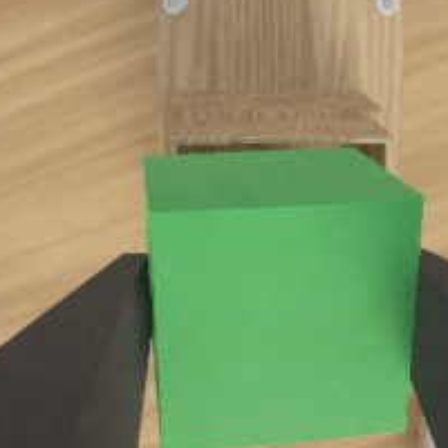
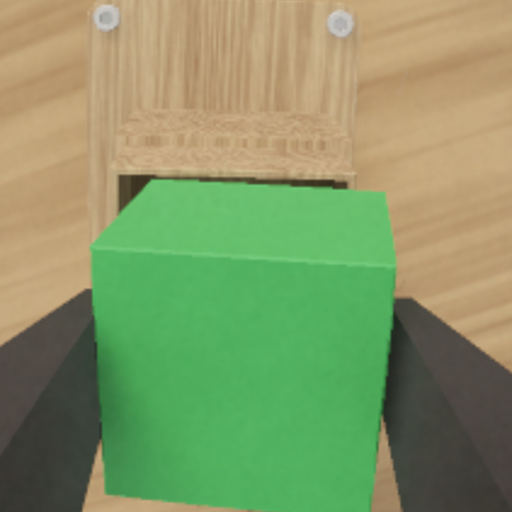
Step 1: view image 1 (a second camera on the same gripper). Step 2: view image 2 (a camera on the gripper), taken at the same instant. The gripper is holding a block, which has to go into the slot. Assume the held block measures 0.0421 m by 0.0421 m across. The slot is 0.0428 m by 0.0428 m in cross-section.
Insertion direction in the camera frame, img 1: [0.02, -0.26, 0.96]
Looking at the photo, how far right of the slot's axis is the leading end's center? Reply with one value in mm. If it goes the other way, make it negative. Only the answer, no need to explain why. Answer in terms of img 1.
-6.4
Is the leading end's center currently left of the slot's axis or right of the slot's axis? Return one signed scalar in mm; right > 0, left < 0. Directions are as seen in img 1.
-6.4
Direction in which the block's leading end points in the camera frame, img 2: [0.11, -0.32, 0.94]
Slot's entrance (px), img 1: x=281, y=244
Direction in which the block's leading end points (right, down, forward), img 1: [-0.11, -0.25, 0.96]
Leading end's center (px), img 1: x=251, y=252
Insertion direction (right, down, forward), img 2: [-0.03, -0.32, 0.95]
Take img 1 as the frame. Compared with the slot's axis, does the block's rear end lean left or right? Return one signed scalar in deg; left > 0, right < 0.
-7.9
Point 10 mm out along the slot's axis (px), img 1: x=284, y=260
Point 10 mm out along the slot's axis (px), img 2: x=230, y=305
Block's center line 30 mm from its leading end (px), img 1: x=278, y=310
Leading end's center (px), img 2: x=264, y=293
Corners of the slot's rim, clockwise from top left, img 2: x=117, y=174, x=348, y=180, x=333, y=386, x=122, y=381
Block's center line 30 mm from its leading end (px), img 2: x=244, y=365
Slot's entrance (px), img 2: x=230, y=285
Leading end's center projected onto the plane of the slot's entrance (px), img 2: x=263, y=285
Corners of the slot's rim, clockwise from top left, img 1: x=176, y=144, x=386, y=143, x=376, y=334, x=181, y=336
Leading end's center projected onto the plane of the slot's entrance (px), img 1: x=250, y=245
